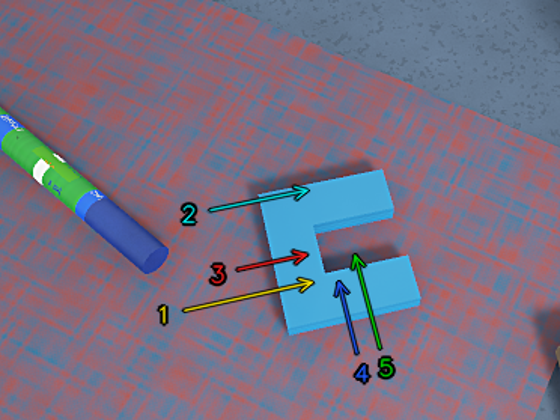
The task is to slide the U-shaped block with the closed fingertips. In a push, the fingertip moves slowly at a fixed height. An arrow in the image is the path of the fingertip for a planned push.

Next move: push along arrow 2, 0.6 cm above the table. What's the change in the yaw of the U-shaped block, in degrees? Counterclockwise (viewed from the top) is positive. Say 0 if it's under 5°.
-28

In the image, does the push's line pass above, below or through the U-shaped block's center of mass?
Above it

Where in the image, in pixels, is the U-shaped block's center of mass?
[330, 250]

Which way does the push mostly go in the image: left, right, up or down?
right

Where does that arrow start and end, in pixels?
From [210, 210] to [307, 190]
